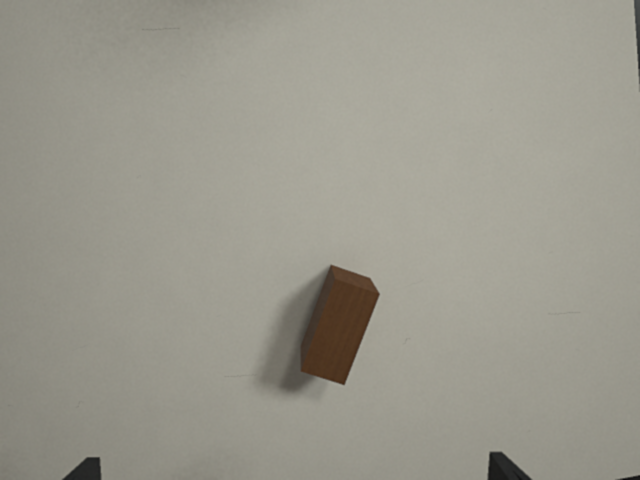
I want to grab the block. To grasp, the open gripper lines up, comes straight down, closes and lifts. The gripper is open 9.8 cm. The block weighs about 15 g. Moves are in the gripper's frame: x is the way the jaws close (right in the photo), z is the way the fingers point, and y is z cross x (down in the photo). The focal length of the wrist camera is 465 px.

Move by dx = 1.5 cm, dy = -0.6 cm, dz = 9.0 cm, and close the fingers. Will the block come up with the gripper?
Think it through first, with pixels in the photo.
Open fingertips: (221, 326) and (442, 326)
Their height above the table: 1.9 cm
Way in: clear.
The fingers overlap it by 0.9 cm from their tips.
Width at the pads: 2.4 cm
Once gripped, the pads press on it about 10° from head-on.
Weight: about 15 g
Center of mass: (337, 322), 0.0 cm horizontally from the middle of where it's gripped
The pads can hold that.
Answer: Yes

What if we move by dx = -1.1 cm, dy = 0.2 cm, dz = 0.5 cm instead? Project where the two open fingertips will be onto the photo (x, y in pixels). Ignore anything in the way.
(65, 469) and (439, 463)

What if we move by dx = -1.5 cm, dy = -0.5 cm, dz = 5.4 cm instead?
(121, 362) and (390, 361)

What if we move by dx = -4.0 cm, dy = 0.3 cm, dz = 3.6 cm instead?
(21, 408) and (325, 405)

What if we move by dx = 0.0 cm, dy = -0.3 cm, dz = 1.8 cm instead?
(127, 420) and (464, 416)
